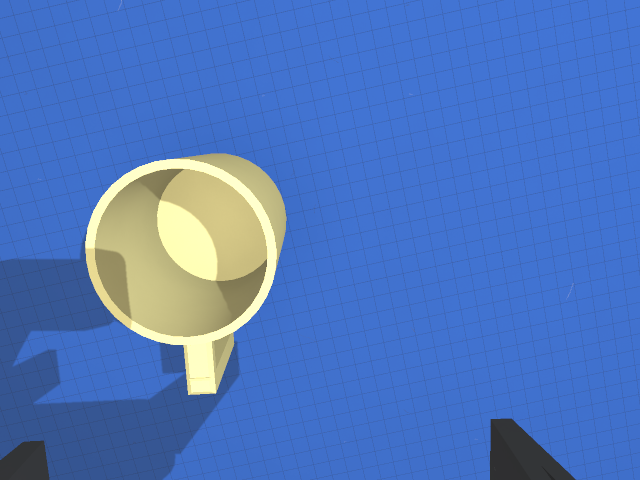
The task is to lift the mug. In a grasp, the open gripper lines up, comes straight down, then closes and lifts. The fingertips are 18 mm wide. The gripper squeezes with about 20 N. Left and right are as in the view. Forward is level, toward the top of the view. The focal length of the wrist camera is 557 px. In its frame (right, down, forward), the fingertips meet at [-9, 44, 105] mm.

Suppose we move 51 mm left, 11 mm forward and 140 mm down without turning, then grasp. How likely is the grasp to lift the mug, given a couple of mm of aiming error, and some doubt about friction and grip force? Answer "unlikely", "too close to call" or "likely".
unlikely

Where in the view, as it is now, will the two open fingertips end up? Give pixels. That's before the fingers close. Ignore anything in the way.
[77, 264] and [271, 256]

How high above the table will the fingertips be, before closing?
70 mm
